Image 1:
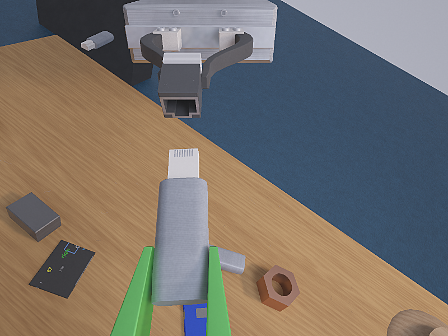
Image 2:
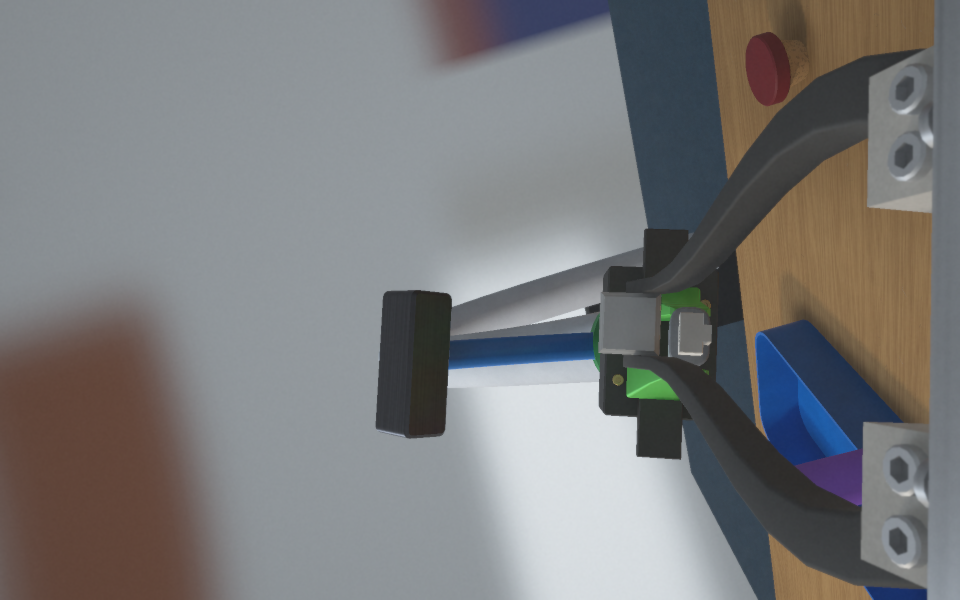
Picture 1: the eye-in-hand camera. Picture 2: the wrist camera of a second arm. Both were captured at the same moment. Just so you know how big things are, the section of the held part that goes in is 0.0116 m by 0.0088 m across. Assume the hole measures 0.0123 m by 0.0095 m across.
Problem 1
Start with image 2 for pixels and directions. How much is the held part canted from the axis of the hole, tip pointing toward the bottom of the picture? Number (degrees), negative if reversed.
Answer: -3

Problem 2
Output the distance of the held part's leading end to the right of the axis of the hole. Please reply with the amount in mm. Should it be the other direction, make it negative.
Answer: +15.7

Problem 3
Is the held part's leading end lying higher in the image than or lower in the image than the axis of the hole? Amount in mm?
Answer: Lower, 1.5 mm

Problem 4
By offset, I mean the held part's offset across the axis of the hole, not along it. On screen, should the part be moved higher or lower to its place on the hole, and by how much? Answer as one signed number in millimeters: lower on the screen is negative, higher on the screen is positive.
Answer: +1.5 mm
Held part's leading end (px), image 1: (184,153)
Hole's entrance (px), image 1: (180,106)
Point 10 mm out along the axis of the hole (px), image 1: (178,125)
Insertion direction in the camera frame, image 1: [0.00, -0.85, 0.53]
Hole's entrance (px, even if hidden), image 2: (633,326)
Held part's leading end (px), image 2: (691,332)
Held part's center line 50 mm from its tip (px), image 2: (685,342)
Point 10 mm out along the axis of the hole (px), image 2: (635,327)
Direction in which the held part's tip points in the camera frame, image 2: [-0.25, -0.12, -0.96]
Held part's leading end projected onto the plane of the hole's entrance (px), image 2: (693,331)
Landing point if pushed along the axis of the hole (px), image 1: (186,131)

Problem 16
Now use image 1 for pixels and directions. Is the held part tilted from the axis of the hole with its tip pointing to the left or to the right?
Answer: Left

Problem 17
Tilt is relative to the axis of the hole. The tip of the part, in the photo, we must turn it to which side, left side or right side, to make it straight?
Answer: right
